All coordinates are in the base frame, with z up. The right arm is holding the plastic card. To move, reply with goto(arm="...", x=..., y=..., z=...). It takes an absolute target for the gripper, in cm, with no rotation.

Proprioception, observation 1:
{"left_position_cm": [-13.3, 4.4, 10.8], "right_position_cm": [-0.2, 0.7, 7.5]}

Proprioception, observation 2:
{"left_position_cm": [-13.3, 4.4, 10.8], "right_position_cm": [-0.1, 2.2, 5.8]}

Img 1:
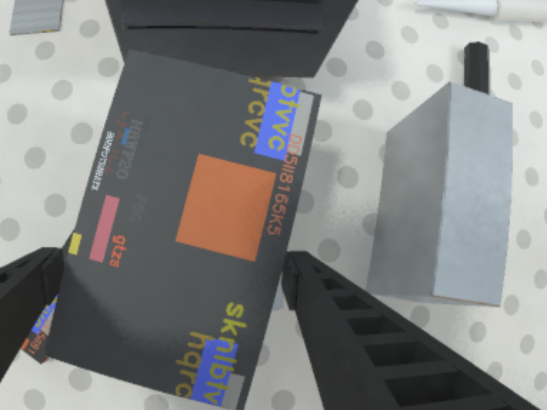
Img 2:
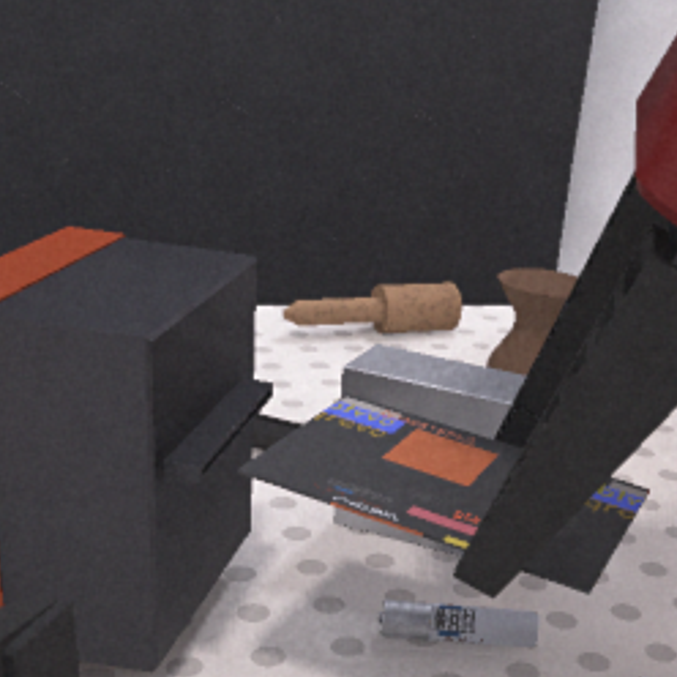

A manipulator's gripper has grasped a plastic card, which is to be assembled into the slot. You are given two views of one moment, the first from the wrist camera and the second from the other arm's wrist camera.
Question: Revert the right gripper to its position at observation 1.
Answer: goto(arm="right", x=-0.2, y=0.7, z=7.5)
